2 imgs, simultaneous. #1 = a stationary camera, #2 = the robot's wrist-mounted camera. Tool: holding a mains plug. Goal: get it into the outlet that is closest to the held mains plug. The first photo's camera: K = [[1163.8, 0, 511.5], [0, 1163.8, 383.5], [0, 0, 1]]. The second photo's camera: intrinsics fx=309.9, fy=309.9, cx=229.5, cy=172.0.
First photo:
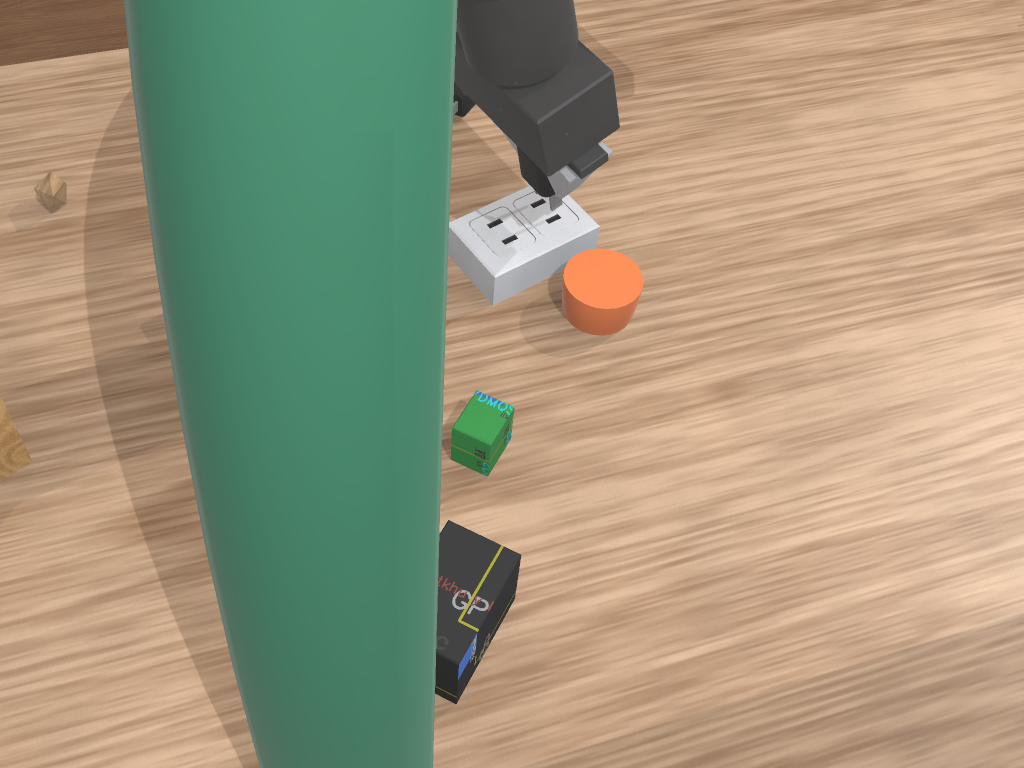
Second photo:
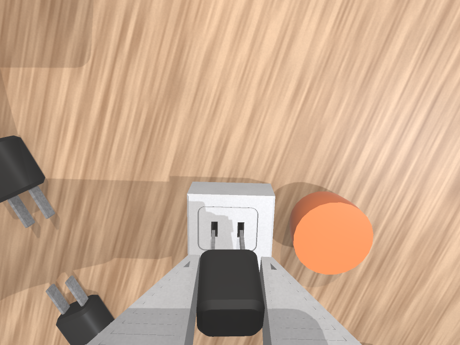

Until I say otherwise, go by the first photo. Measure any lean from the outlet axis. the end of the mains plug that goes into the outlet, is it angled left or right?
right
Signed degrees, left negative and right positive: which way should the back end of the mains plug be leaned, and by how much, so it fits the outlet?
+8°
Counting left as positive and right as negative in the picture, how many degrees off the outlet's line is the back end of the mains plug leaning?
8°
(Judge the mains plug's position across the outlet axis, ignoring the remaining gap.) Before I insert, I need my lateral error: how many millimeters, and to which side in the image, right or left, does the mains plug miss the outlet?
0.8 mm, right
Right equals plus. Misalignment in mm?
0.8 mm
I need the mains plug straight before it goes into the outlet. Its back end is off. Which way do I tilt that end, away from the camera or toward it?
Away from the camera.
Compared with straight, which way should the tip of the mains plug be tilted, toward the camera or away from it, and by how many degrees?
Toward the camera, 12°
